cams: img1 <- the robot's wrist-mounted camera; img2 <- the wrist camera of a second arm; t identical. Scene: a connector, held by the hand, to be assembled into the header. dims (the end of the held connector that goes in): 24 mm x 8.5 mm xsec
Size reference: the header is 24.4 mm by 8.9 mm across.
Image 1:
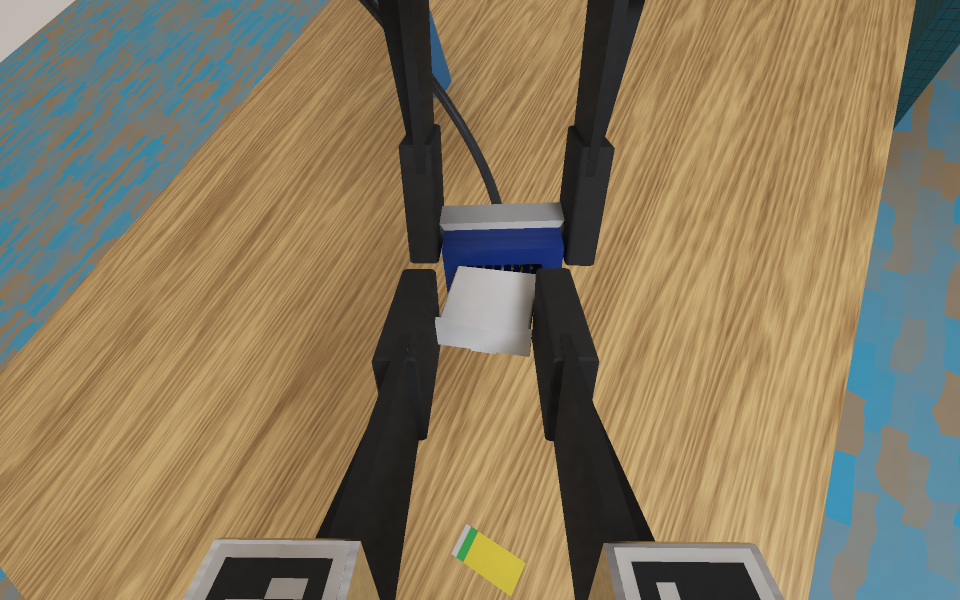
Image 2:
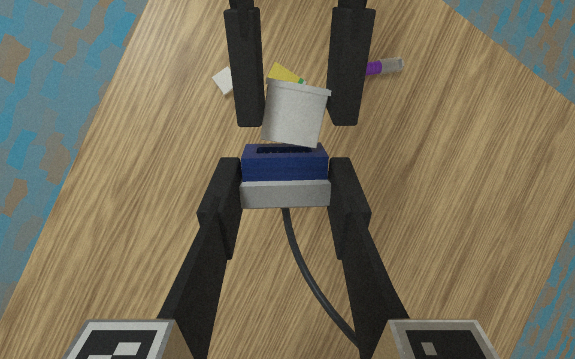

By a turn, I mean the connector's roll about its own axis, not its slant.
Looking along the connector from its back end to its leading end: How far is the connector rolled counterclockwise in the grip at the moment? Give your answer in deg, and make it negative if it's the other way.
0.6
